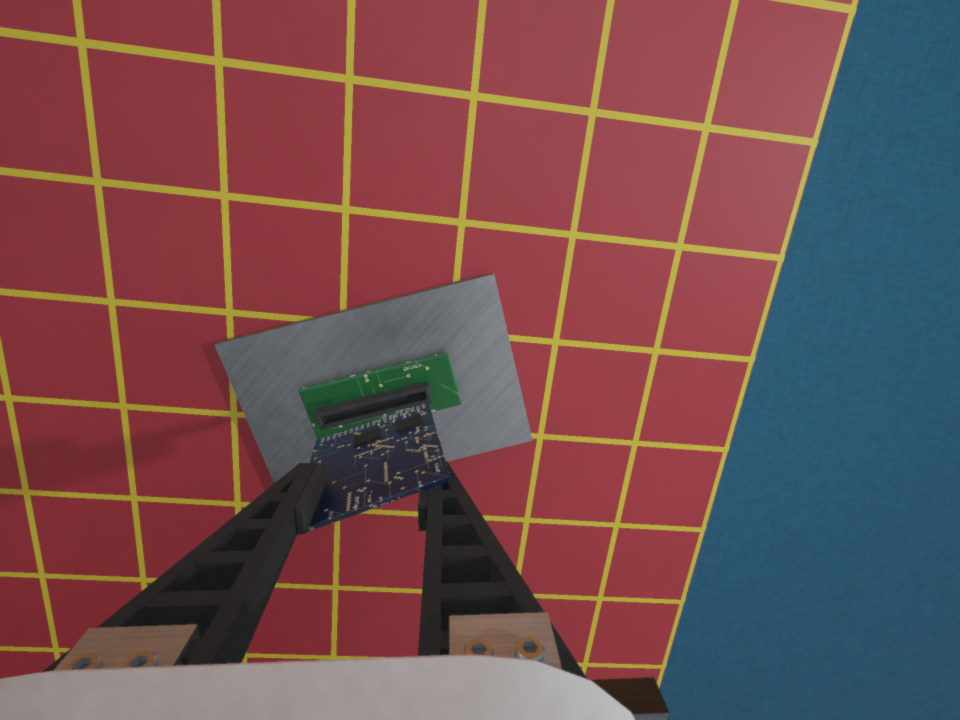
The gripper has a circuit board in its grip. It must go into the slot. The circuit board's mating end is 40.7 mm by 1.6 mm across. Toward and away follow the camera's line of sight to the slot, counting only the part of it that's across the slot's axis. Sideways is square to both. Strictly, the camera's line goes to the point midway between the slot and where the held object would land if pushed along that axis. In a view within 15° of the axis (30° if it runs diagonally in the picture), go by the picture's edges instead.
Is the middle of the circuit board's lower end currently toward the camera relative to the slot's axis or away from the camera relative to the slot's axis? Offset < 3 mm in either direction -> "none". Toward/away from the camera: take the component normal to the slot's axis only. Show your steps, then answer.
Leading end at (373, 422), slot at (373, 408)
Gap along the axis ≈ 22.6 mm
Pushed straight in, it lands at (381, 398)
Its miss has a component of 12.4 px toward the camera
Scale that way ≈ 2.34 px/mm
Offset = 12.4 / 2.34 = 5.3 mm
Answer: toward
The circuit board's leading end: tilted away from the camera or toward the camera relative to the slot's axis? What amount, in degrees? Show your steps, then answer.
Leading end at (373, 422)
50 mm back along its center line: (373, 499)
If it were straight, that would be at (345, 506)
The difference has a component of 13.1 px toward the camera
At about 3.42 px/mm, that's 13.1 / 3.42 = 3.8 mm
Its rear end leans asin(3.8 / 50) = 4° that way, so its leading end points away from the camera
Answer: away, 4°
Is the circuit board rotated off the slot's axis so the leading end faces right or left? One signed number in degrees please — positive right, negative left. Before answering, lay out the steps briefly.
Leading end at (373, 422)
50 mm back along its center line: (373, 499)
If it were straight, that would be at (345, 506)
The difference has a component of 23.9 px right
At about 3.98 px/mm, that's 23.9 / 3.98 = 6.0 mm
Its rear end leans asin(6.0 / 50) = 7° that way, so its leading end points left
Answer: -7
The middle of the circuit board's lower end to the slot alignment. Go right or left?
left
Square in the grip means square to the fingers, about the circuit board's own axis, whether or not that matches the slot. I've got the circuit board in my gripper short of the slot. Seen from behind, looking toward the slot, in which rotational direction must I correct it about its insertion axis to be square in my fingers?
Clockwise
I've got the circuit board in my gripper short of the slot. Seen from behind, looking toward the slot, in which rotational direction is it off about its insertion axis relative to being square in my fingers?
Counter-clockwise
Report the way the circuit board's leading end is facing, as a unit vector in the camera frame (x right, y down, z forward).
[-0.20, -0.27, 0.94]
